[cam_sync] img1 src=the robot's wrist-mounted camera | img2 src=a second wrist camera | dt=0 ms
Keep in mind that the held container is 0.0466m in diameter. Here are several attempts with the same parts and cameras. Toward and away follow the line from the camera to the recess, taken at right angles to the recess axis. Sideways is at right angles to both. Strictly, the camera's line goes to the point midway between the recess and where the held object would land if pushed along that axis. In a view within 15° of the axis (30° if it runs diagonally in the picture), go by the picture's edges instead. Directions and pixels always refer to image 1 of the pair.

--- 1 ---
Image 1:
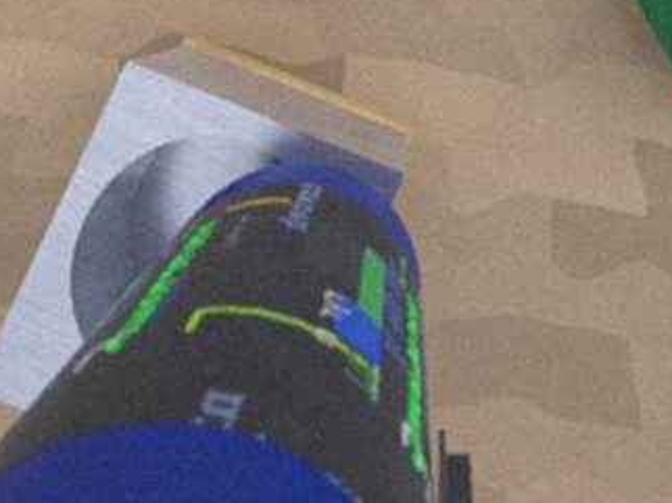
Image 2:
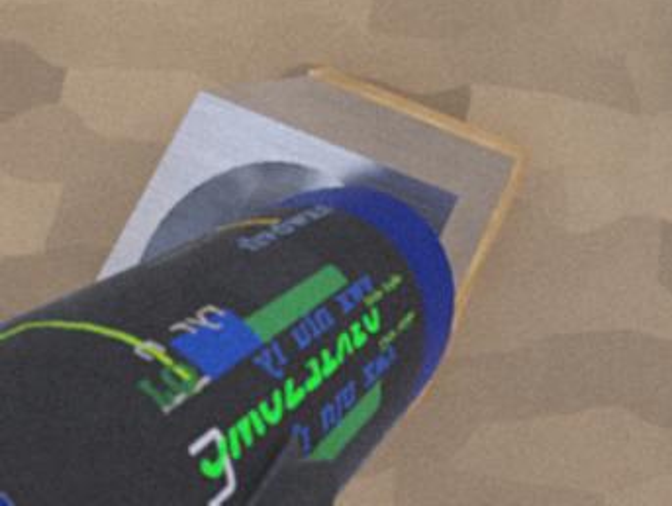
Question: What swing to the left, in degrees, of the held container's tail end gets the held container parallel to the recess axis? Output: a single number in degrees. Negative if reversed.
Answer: 2
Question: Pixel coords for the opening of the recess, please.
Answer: x=199, y=267
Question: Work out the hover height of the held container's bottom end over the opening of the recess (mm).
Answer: 4.9

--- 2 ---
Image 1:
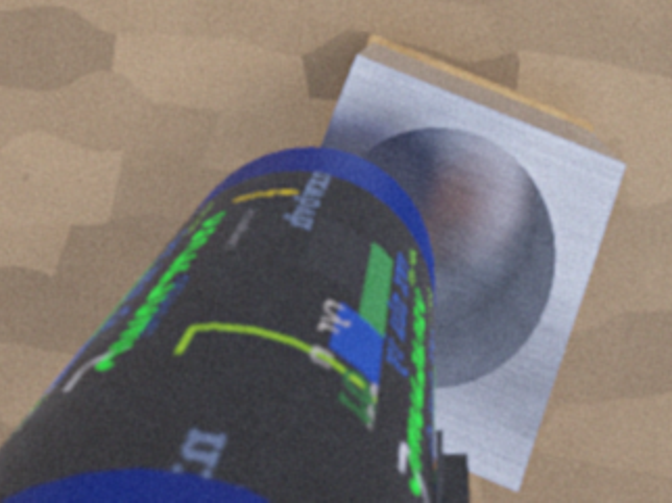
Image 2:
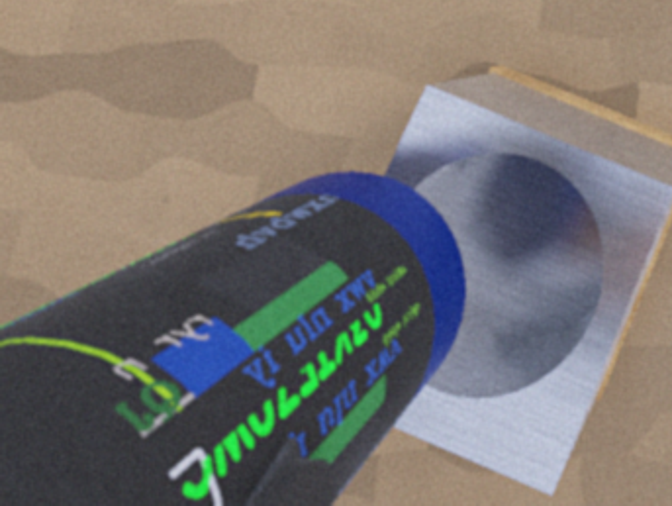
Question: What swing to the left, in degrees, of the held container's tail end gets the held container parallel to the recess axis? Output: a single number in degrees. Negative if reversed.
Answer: 2
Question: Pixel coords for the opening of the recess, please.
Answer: x=435, y=253
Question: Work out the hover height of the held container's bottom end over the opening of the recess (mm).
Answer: 7.9

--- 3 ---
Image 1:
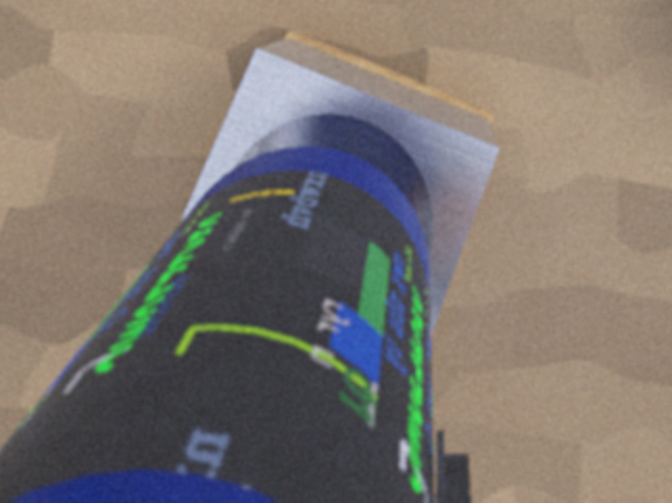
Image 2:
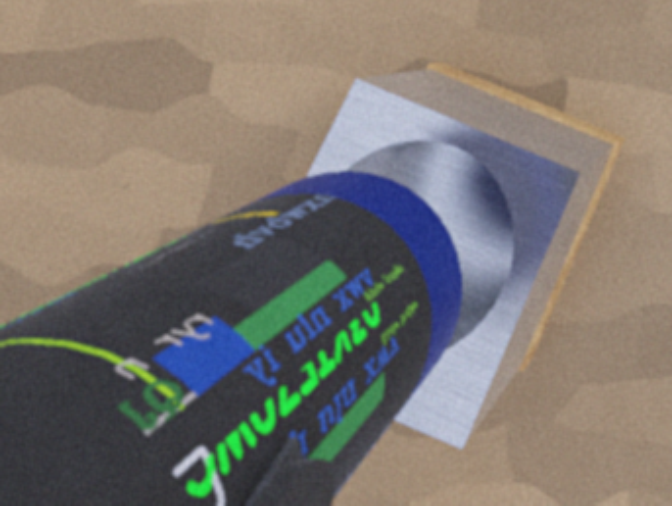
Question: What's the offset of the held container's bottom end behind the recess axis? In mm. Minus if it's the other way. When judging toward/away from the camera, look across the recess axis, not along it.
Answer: 0.0
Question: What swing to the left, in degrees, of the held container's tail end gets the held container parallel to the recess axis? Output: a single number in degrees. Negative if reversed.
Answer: 4
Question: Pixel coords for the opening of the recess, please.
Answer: x=323, y=228
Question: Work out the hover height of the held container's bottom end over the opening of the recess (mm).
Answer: 22.2

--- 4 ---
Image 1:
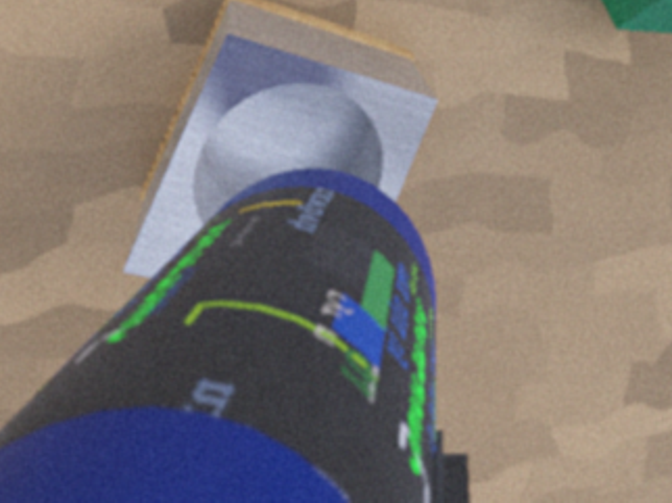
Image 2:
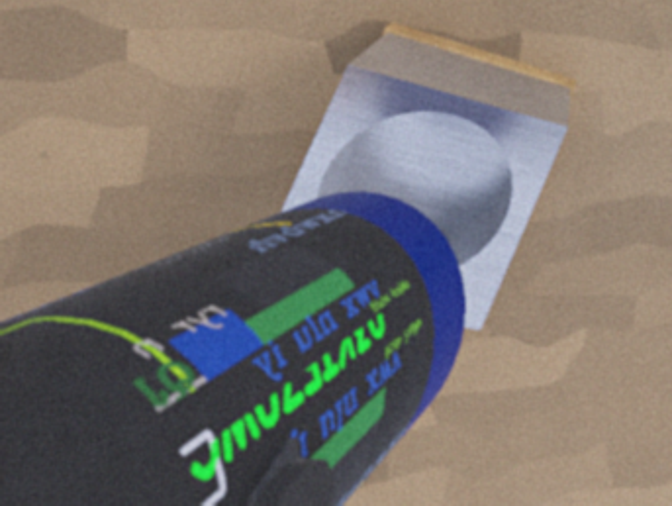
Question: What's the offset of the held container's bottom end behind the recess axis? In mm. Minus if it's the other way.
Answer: -3.2
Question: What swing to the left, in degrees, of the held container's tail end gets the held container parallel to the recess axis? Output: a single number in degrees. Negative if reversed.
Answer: -14
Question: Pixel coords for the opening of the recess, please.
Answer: x=292, y=173
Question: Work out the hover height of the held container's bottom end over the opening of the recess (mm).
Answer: 51.7
